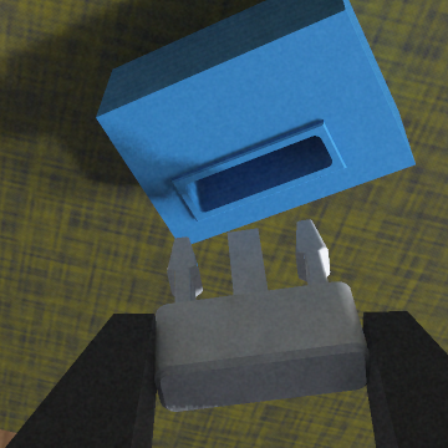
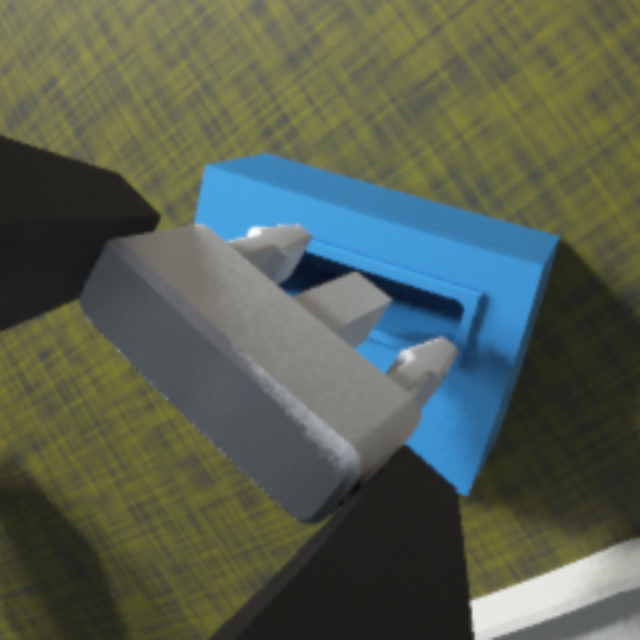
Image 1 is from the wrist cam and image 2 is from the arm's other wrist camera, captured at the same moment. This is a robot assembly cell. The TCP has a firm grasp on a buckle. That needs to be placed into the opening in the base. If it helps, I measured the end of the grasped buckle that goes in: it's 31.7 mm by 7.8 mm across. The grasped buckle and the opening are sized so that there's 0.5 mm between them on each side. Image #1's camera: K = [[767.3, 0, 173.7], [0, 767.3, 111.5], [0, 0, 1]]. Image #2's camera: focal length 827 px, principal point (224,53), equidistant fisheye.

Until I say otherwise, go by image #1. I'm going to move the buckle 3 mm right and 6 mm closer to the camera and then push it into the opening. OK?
No. Swing the buckle's tail end 5° left, pivoting on its leading end. Turn it 18° counterclockwise, as seen from its tail end. Then make that move, and slide it straight in.
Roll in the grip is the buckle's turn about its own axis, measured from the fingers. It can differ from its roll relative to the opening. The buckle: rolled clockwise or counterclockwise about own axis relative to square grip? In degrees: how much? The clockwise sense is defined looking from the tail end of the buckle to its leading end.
5° counterclockwise
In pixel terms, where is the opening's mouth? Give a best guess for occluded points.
(257,175)
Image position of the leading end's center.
(244,243)
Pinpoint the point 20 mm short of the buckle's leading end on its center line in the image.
(253,312)
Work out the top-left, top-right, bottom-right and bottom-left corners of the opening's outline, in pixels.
(182,185), (318,133), (334,164), (200,214)
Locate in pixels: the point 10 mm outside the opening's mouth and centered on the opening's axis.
(257,202)
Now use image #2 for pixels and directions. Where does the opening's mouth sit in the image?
(359,297)
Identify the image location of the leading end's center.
(360,307)
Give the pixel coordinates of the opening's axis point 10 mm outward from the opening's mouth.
(335,314)
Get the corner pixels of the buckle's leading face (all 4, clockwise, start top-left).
(296,222), (459,349), (427,393), (270,266)
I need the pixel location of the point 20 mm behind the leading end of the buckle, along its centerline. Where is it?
(285,343)
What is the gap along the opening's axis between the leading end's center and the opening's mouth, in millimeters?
16
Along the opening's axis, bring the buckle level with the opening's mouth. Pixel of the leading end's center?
(396,280)
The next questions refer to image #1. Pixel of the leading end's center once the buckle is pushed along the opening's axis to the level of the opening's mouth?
(245,197)
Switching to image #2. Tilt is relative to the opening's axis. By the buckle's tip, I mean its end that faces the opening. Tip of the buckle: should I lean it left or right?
Left.
